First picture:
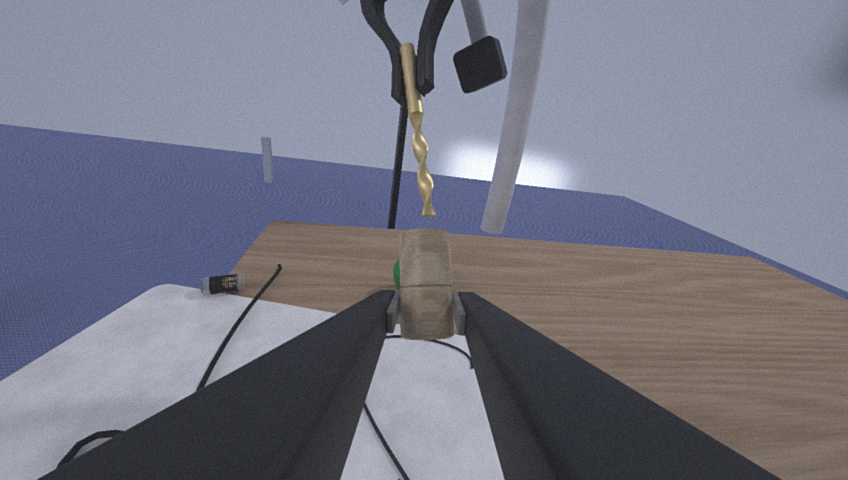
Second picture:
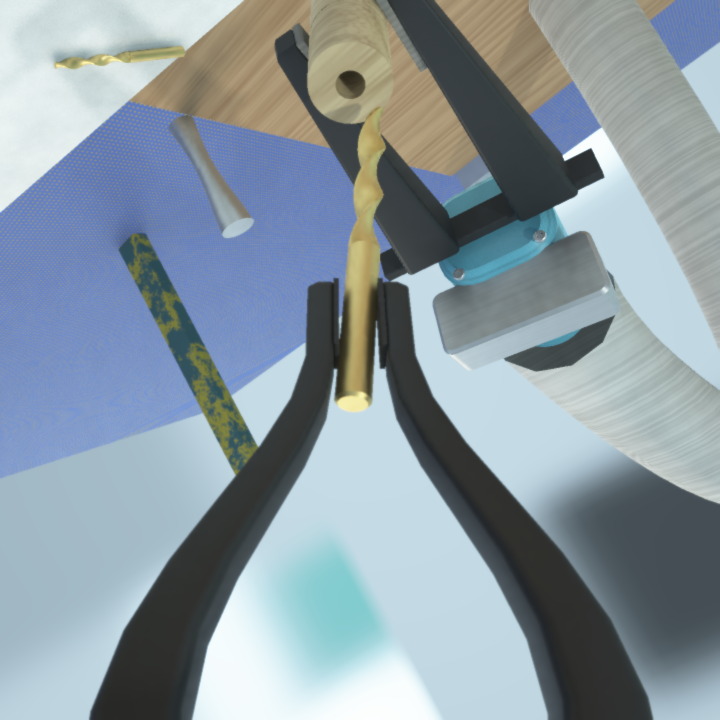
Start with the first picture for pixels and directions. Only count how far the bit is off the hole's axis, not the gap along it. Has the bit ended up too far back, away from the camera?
No
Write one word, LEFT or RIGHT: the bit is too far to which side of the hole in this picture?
RIGHT
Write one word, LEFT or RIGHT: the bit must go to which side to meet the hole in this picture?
LEFT
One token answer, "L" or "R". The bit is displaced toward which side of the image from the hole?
R
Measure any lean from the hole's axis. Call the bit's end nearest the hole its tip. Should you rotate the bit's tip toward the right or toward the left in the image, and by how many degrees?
Toward the left, 6°
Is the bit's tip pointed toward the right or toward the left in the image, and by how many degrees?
Toward the right, 6°
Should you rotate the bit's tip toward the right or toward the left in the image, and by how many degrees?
Toward the left, 6°
